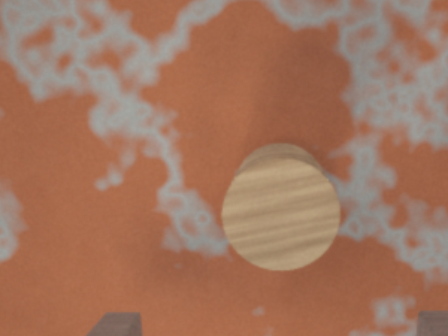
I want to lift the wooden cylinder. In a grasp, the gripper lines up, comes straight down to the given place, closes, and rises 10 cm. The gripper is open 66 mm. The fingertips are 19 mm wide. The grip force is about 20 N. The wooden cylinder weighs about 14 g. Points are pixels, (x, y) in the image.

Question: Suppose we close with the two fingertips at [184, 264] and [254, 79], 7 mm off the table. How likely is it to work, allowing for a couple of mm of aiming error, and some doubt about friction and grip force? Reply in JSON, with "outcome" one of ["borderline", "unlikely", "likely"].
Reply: {"outcome": "unlikely"}
